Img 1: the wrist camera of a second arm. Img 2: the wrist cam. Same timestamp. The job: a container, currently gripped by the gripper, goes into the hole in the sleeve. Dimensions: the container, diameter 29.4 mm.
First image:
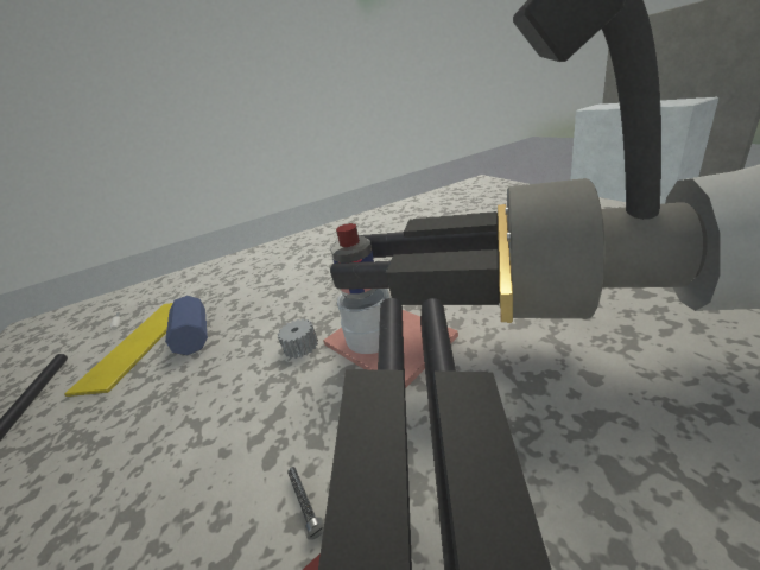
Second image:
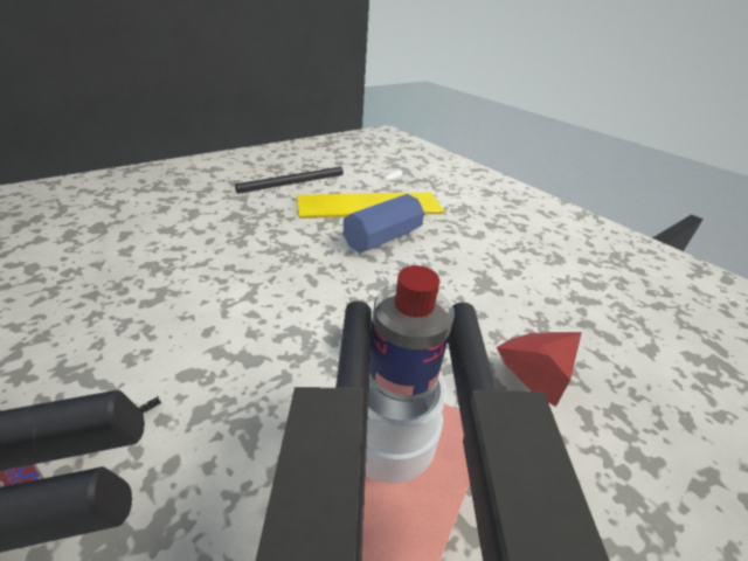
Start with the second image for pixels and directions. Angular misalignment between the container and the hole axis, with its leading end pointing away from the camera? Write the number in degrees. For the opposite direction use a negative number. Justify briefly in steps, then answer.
If it were straight, the container would be seen about 41° from end-on
It's seen about 39° from end-on
Its rear end leans 41 - 39 = 2° towards the camera, so its leading end points away from the camera
Answer: 2
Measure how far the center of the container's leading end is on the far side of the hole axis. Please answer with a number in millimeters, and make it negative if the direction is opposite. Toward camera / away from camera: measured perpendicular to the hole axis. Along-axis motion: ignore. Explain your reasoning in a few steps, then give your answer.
The second image: leading end at (402,374), hole at (397,383)
The first image: leading end at (360,290), hole at (362,295)
Let g be the gap along the axis, d the offset away from the second image's camera, and s the offset to the right in the second image
s ≈ 1.3 mm
In the second image it looks 4.1 mm out along the axis: 0.64 g + 0.77 d = 4.1
In the first image it looks -0.7 mm across the axis (right is positive): -0.81 d + 0.58 s = -0.7
Solving: g = 4.2 mm, d = 1.8 mm
Answer: 1.8
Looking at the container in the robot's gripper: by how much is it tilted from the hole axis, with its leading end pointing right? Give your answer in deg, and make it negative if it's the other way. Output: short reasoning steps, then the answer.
Leading end at (402,374)
50 mm back along its center line: (417,283)
If it were straight, that would be at (418,280)
The difference has a component of 0.3 px left
At about 2.88 px/mm, that's 0.3 / 2.88 = 0.1 mm
Its rear end leans asin(0.1 / 50) = 0° that way
Answer: 0
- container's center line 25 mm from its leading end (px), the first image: (353,261)
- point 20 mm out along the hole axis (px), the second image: (403,351)
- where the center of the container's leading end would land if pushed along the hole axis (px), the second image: (401,381)
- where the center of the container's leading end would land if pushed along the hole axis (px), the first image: (361,294)
